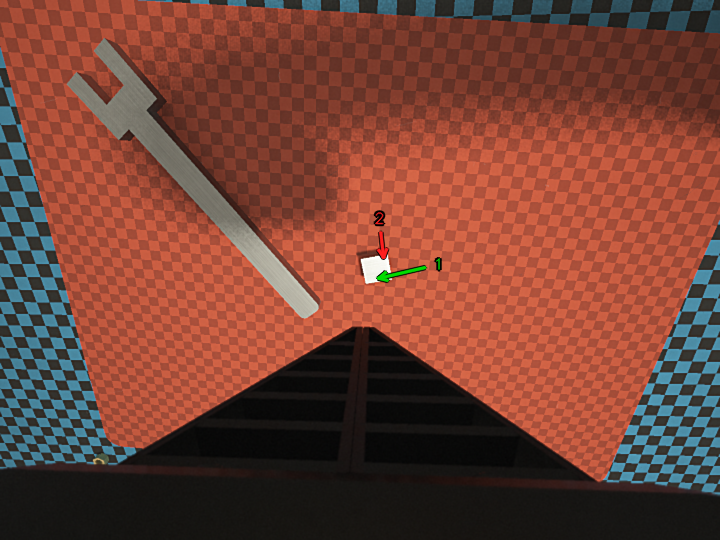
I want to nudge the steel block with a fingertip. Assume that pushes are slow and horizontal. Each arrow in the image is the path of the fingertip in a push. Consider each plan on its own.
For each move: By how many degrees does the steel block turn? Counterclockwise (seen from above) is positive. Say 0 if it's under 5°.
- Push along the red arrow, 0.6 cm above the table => -17
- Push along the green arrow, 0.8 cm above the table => -34
